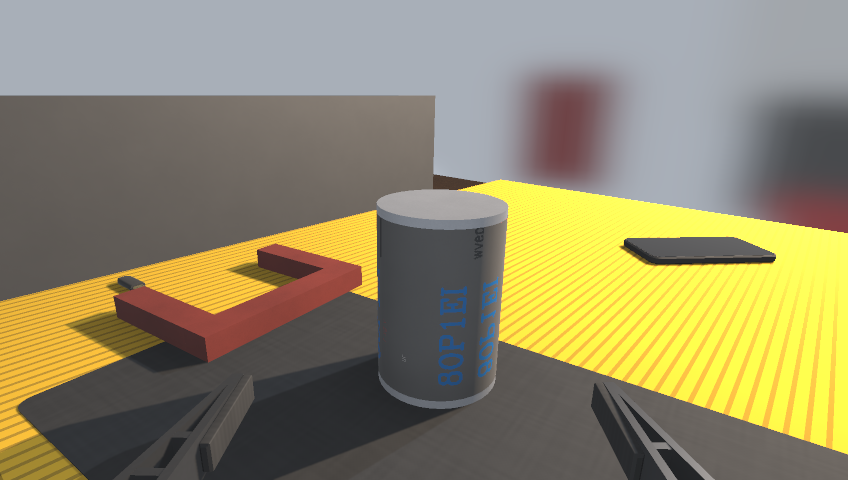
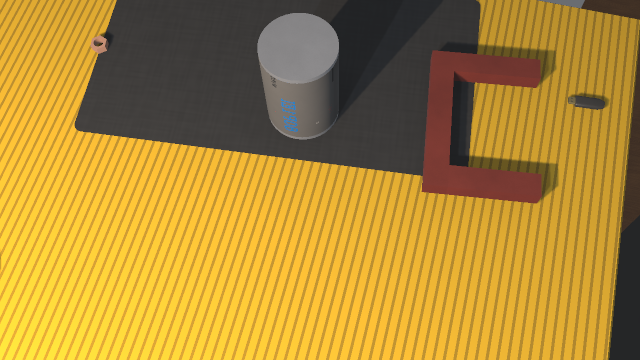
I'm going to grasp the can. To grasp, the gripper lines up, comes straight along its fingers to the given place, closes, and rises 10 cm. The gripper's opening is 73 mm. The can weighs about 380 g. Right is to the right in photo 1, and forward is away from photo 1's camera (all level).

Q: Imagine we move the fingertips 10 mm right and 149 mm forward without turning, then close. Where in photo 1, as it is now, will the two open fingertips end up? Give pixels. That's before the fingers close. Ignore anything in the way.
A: [371, 212] and [514, 215]

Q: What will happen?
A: It slips out as the fingers close.

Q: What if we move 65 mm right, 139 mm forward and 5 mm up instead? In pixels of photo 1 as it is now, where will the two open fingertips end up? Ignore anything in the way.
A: [481, 211] and [630, 214]

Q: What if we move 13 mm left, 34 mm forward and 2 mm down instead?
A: [249, 320] and [504, 326]
